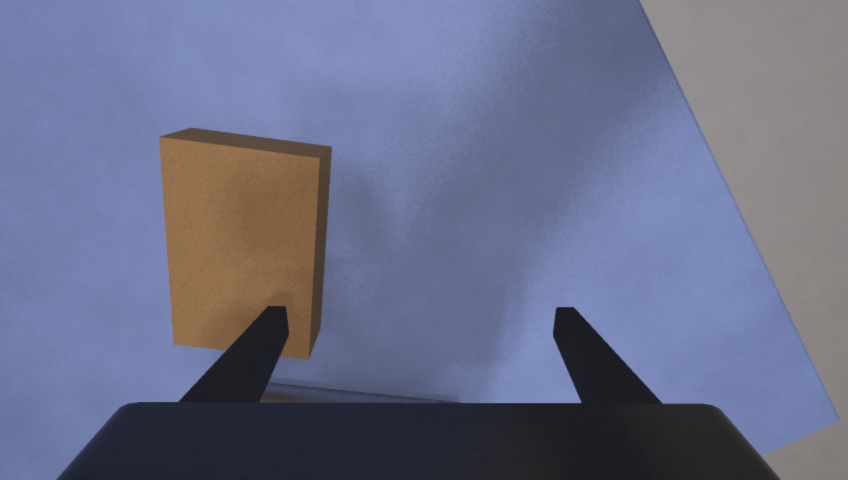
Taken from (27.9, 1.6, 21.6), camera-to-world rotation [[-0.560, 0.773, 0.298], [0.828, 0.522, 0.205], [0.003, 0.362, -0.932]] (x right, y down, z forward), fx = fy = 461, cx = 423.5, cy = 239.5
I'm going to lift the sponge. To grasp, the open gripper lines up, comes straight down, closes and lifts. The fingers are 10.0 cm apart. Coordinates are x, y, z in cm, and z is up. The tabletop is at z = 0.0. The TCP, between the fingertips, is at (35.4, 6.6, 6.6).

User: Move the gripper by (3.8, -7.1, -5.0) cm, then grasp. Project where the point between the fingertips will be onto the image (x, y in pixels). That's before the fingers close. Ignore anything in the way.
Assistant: (249, 248)

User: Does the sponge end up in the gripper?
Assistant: Yes

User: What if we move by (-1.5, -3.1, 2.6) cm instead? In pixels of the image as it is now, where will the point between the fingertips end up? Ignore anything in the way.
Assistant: (362, 279)

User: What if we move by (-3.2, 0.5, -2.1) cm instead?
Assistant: (476, 241)
